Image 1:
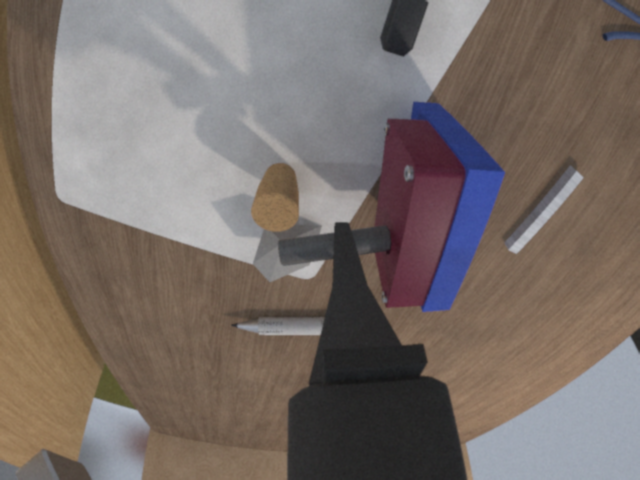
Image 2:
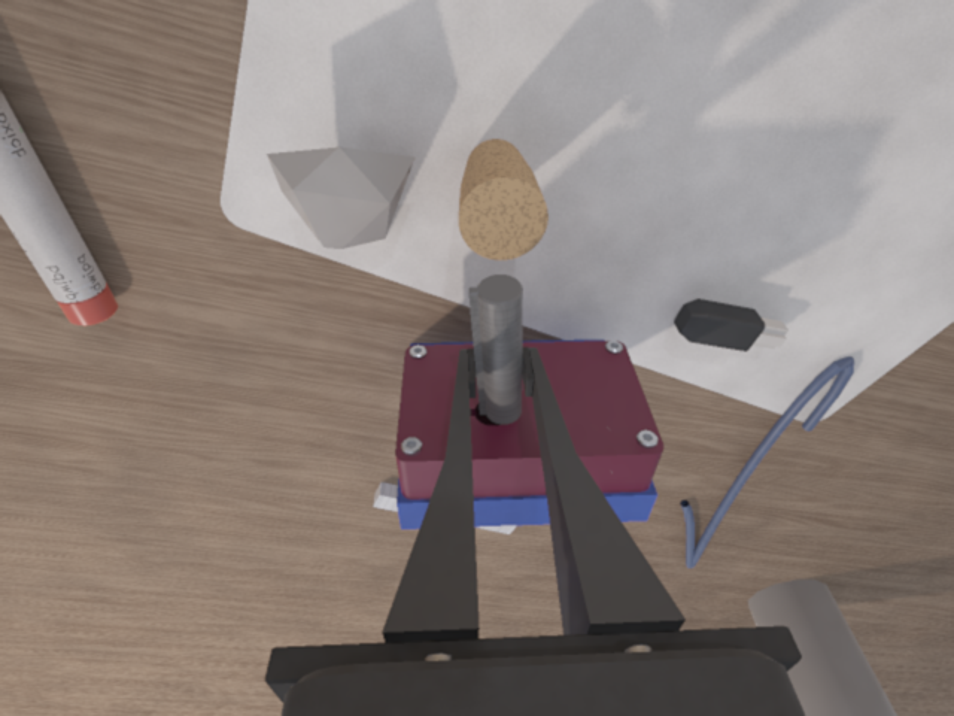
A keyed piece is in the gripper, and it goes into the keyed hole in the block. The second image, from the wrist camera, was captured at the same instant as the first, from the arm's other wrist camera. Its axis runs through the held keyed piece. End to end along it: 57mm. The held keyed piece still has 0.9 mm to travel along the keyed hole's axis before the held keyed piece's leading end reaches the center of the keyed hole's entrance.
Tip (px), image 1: (387, 237)
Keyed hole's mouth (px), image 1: (388, 242)
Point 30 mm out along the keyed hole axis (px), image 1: (332, 243)
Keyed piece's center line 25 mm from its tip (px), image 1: (341, 243)
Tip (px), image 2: (503, 410)
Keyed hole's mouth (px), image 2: (492, 412)
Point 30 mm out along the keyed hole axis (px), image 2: (494, 348)
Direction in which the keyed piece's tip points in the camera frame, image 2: [0.06, 0.66, 0.75]
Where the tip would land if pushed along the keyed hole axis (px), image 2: (503, 412)
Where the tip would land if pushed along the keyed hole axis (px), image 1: (389, 237)
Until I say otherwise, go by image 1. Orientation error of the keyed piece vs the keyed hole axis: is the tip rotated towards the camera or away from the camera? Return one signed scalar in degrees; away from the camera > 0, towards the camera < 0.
2
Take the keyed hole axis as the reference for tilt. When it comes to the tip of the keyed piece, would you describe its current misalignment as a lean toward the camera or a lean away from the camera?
Away
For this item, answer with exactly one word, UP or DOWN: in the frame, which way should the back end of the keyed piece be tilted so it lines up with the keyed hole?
UP
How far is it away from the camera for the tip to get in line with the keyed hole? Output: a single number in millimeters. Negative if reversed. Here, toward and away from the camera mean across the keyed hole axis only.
2.8
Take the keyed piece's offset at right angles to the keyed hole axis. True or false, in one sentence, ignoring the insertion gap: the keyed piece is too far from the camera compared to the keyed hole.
False, it is not too far from the camera.
